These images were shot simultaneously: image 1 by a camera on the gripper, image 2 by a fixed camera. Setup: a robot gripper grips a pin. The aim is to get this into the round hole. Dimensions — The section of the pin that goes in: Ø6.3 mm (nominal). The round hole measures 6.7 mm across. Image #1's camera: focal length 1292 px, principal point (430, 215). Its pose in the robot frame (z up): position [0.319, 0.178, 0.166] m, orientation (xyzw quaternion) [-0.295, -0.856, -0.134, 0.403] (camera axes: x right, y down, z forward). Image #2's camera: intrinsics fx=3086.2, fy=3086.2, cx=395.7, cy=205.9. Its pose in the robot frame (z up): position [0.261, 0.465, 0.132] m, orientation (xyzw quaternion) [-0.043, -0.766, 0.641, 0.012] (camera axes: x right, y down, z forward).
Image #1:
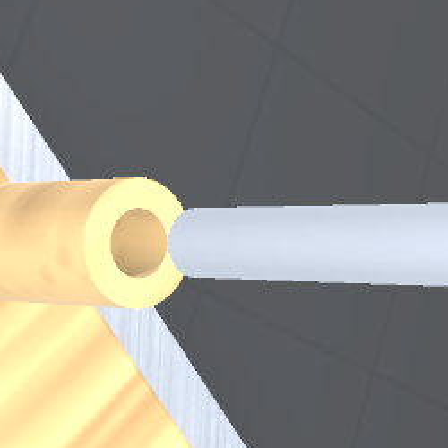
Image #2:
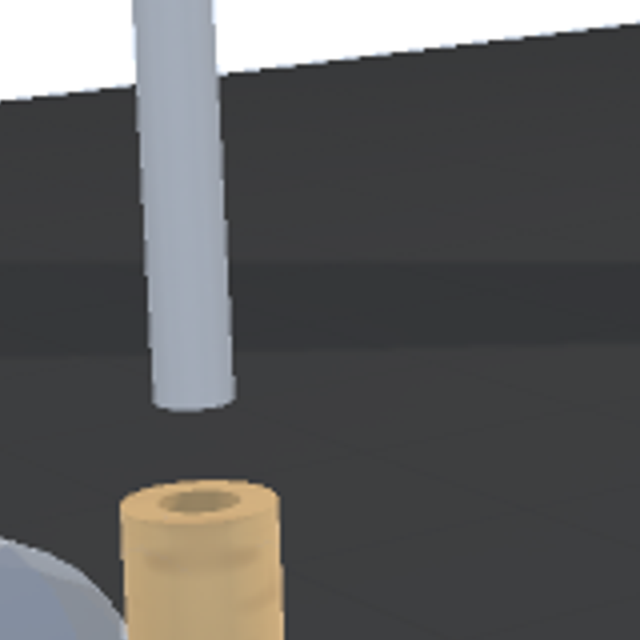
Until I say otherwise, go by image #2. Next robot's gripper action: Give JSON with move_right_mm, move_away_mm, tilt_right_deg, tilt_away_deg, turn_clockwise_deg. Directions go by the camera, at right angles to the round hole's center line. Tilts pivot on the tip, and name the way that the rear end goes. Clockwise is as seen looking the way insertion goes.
{"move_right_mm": 0.0, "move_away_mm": -0.1, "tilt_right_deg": 0, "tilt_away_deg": 0, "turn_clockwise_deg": 0}
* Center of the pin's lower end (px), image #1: (195, 242)
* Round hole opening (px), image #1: (139, 243)
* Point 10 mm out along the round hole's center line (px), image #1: (208, 243)
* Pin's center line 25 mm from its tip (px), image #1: (400, 244)
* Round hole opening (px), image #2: (199, 501)
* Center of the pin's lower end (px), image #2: (194, 400)
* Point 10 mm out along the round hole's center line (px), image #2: (193, 379)
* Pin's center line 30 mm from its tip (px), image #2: (173, 23)
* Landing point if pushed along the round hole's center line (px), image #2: (199, 501)
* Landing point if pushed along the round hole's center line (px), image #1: (138, 242)
